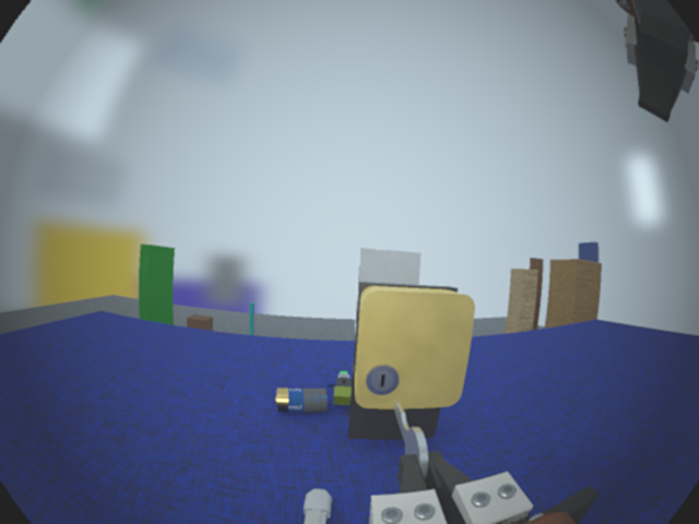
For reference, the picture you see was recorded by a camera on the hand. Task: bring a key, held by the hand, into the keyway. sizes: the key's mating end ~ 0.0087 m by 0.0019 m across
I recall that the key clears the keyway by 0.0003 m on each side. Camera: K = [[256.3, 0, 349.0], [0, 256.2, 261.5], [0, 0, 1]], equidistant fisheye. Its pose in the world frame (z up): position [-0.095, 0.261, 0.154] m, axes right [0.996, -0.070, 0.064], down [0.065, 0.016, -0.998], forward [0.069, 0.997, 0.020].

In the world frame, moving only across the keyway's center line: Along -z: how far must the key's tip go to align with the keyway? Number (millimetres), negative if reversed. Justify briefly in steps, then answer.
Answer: Move right ≈ -4.2 mm, along [0.94, -0.08, 0.33]
Move to the far side ≈ -3.3 mm, along [0.33, -0.03, -0.94]
z: -4.2 × 0.33 + -3.3 × -0.94 = 1.7 mm
So: -1.7

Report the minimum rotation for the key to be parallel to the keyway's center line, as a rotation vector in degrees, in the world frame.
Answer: [0, 0, -1]

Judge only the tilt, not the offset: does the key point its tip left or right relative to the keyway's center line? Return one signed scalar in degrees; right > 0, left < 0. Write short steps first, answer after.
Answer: Tip at [396, 404]
30 mm back along its center line: [407, 435]
If it were straight, that would be at [406, 435]
The difference has a component of 1.6 px right
At about 2.23 px/mm, that's 1.6 / 2.23 = 0.7 mm
Its tail end leans asin(0.7 / 30) = 1° that way, so its tip points left
So: -1

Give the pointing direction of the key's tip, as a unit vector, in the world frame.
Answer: [0.06, 1.00, 0.00]

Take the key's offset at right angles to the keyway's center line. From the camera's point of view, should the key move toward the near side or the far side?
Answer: Toward the near side.

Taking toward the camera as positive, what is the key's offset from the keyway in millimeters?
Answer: -3.3 mm

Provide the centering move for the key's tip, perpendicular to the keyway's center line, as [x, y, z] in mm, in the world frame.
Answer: [-5.1, 0.4, 1.7]

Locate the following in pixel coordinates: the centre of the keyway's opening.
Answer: [382, 380]

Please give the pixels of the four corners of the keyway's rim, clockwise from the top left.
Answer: [381, 374], [385, 374], [383, 387], [380, 386]

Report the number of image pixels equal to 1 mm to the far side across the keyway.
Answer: 1.3

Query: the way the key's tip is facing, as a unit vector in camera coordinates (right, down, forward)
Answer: [-0.01, 0.02, 1.00]

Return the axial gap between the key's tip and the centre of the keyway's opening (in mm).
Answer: 27.8

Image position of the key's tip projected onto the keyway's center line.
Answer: [387, 401]

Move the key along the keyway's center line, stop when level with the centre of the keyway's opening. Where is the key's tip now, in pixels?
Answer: [390, 383]

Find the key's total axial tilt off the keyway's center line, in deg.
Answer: 1
